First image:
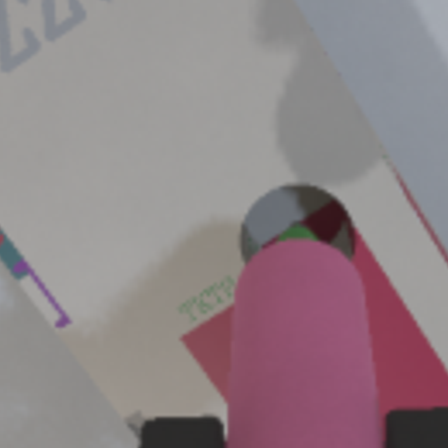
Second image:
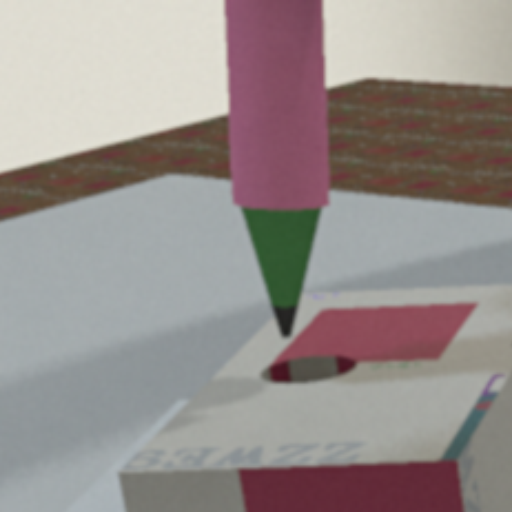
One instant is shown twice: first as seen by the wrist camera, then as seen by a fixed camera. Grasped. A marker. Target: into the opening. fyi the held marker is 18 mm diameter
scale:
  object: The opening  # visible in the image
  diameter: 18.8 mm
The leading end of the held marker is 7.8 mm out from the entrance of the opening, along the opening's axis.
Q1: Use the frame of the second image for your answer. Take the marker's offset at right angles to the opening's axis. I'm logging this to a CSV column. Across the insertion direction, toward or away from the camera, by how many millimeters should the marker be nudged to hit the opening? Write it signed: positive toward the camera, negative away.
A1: -3.2
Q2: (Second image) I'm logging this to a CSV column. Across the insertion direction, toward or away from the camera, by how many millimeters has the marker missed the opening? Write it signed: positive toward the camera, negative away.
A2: 3.2
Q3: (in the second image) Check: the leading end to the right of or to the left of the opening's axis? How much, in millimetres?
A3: Left, 3.3 mm
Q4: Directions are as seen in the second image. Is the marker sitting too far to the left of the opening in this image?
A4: Yes
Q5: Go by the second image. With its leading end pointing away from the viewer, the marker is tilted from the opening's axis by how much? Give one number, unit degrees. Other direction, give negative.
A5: -5
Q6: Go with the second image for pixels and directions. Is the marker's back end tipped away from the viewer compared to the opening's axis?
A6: Yes
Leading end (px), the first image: [296, 226]
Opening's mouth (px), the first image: [297, 241]
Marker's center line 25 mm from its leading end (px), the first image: [299, 297]
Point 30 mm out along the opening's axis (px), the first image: [303, 298]
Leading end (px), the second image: [286, 337]
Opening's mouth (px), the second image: [308, 369]
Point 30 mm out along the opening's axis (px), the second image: [284, 217]
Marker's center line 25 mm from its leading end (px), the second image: [281, 206]
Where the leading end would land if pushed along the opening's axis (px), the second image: [292, 375]
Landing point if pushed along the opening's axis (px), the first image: [295, 213]
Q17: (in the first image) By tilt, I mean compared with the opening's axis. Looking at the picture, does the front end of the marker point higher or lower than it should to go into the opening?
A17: higher
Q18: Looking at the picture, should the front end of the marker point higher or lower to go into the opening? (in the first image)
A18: lower
